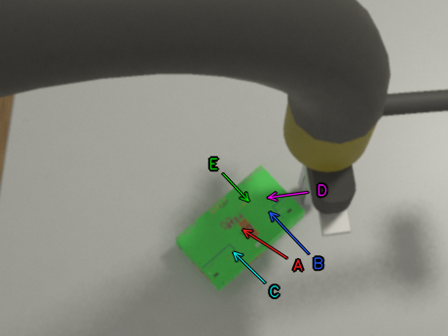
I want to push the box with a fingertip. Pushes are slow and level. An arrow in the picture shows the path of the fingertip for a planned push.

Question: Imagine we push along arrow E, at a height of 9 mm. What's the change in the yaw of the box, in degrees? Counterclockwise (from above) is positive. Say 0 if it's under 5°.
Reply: -22
